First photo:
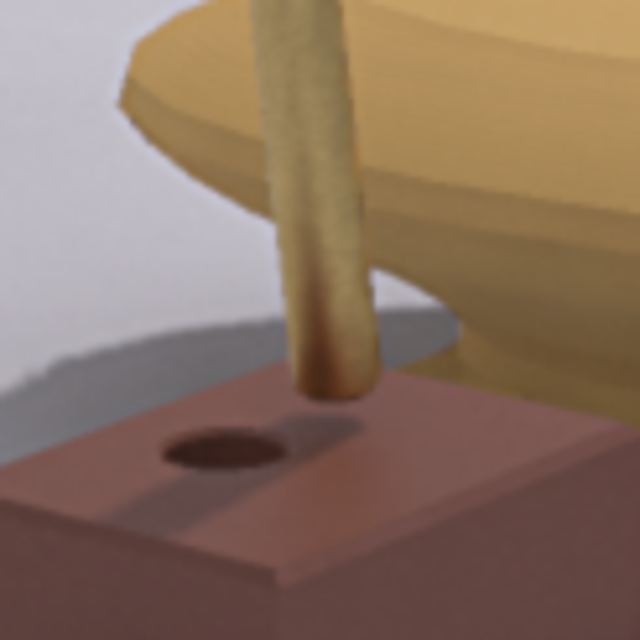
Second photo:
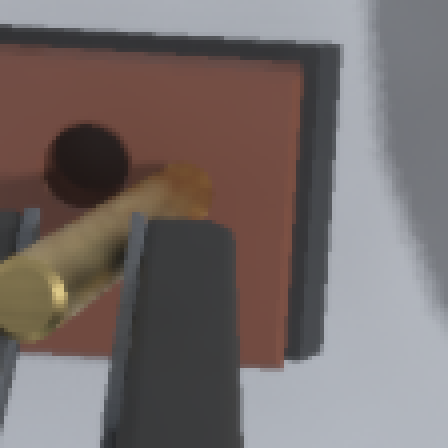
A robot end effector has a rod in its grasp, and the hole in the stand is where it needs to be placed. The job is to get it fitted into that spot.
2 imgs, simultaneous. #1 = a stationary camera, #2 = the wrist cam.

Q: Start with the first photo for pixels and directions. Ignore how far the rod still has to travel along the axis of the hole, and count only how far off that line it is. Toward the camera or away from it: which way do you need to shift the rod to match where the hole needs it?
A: Toward

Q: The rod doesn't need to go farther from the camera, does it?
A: No, it doesn't.

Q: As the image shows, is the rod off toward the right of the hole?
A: Yes

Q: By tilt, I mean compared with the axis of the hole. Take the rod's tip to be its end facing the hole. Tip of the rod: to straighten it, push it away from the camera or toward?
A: Toward

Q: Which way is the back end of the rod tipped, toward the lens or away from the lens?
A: Toward the lens

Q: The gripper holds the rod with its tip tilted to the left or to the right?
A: The tip is tilted to the right.

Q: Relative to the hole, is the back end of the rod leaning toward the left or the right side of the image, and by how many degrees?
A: Toward the left side, 4.9 degrees
